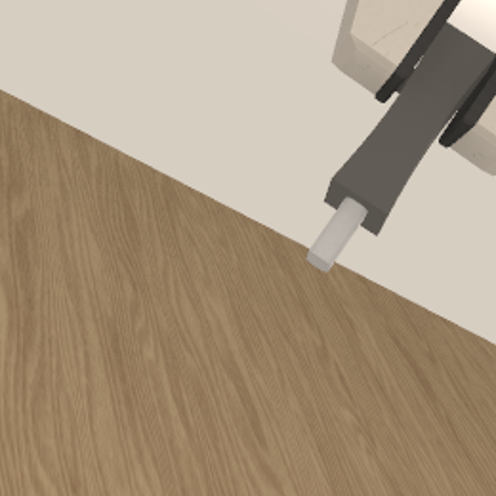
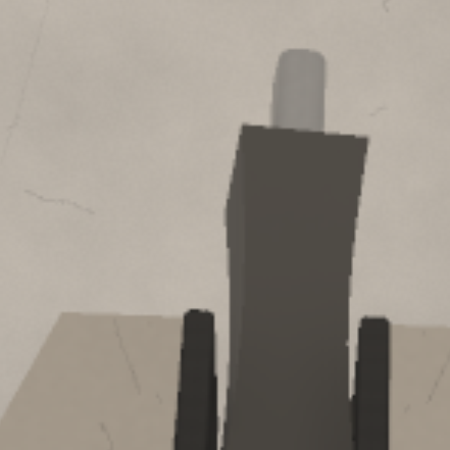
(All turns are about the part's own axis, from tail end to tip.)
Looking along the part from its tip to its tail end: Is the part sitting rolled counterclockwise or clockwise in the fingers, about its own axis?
Counterclockwise
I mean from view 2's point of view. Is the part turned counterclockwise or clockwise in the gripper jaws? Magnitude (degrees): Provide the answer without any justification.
Clockwise, 6 degrees
